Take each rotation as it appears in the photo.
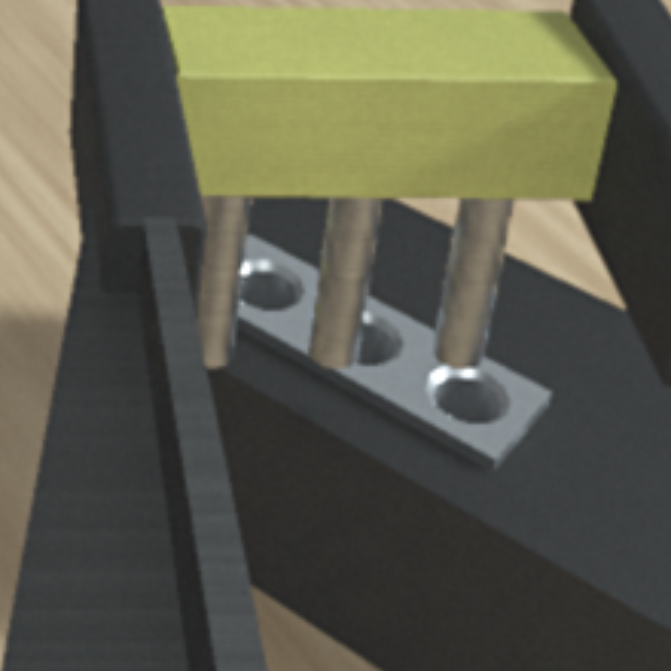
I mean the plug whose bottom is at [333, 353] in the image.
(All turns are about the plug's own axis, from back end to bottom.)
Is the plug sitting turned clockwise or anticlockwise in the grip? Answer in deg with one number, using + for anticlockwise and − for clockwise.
0
